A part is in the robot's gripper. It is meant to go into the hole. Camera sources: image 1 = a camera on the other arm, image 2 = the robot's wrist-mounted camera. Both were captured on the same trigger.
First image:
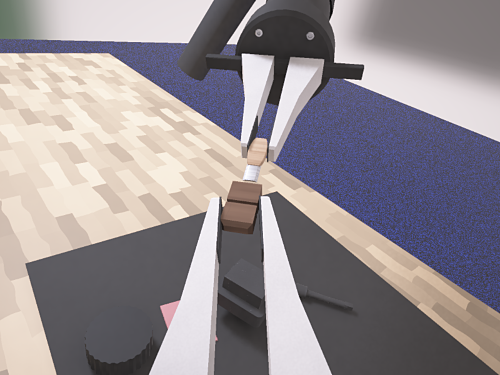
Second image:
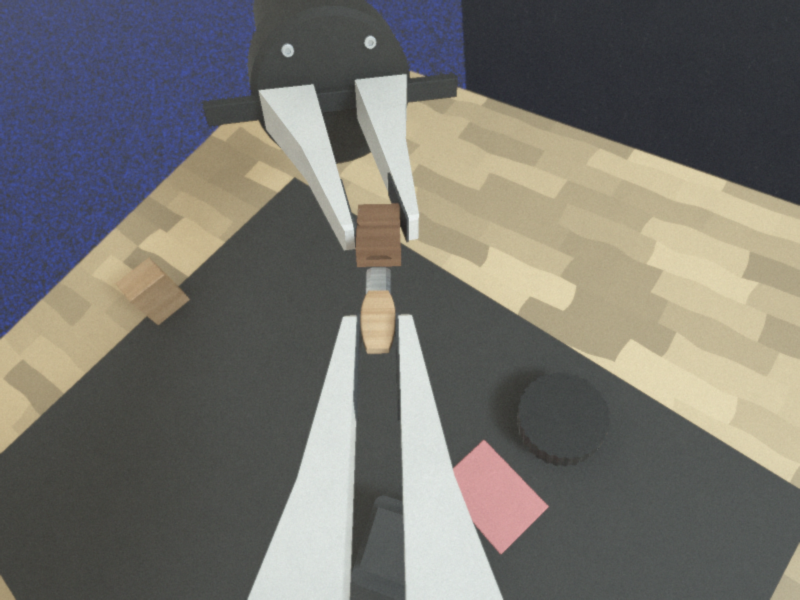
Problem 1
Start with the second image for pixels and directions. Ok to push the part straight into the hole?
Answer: Yes. It's lined up and straight, so guide it straight in.
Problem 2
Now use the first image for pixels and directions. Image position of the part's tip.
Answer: x=249, y=180
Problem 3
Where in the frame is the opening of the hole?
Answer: x=247, y=188
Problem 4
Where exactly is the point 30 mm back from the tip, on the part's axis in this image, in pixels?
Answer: x=260, y=141
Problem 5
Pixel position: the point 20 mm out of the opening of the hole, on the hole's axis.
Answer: x=255, y=159
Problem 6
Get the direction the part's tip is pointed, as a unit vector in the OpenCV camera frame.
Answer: [-0.20, 0.71, -0.68]
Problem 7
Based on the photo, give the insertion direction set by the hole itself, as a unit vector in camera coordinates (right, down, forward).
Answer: [-0.20, 0.71, -0.68]
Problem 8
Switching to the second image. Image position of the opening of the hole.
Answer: x=378, y=257
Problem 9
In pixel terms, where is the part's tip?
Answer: x=378, y=268
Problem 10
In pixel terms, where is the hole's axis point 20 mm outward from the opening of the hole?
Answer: x=378, y=305
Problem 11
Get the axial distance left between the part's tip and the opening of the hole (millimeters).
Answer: 4.9 mm
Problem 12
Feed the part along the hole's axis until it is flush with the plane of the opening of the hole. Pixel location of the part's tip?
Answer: x=378, y=257
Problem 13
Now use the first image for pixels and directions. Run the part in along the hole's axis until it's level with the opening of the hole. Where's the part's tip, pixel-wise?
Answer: x=247, y=188
